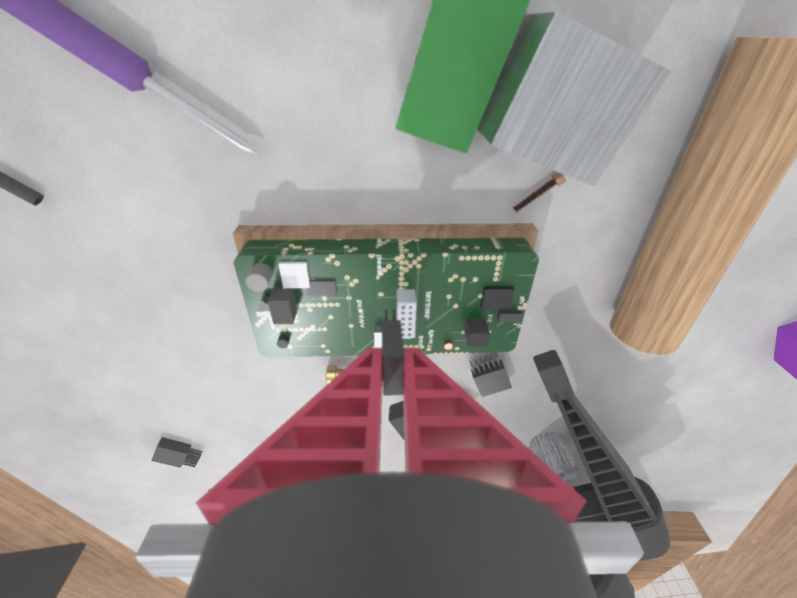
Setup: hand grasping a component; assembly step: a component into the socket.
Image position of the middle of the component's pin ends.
x=390, y=325
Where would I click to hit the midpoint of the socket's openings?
x=406, y=321
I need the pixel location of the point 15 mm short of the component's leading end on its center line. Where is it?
x=392, y=355
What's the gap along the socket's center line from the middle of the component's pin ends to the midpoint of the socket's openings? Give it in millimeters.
7 mm
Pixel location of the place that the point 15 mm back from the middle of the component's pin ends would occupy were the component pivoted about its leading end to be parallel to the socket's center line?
x=391, y=357
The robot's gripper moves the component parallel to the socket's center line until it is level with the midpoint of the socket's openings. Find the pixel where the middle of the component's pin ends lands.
x=389, y=313
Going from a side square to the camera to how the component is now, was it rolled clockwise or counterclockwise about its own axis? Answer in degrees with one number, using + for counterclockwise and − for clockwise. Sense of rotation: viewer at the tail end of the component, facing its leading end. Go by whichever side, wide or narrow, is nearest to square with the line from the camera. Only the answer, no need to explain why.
-3
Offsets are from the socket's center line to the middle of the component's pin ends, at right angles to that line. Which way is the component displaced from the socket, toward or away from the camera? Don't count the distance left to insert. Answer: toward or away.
toward
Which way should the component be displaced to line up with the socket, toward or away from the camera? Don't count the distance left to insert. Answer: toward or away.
away
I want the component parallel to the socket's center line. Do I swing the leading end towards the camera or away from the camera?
Towards
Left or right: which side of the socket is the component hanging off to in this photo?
left
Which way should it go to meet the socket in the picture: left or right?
Right
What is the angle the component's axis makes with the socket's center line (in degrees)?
3
